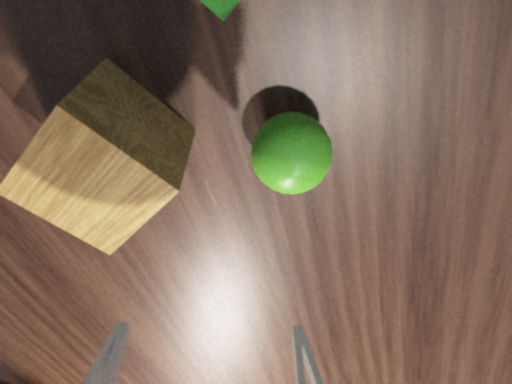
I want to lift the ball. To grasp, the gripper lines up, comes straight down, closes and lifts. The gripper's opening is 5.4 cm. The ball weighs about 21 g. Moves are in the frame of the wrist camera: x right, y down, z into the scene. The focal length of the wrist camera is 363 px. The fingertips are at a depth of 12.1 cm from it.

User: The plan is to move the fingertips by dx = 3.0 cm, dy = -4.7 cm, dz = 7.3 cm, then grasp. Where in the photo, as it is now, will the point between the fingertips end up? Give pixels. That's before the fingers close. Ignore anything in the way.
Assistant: [283, 189]

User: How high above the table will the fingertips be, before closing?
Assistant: 2.2 cm

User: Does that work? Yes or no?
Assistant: No

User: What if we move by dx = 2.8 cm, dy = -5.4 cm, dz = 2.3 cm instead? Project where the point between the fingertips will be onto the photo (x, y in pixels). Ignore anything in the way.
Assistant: [288, 168]

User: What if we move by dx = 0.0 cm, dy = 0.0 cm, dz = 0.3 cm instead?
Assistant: [212, 324]

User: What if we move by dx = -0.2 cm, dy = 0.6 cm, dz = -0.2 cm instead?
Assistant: [205, 350]
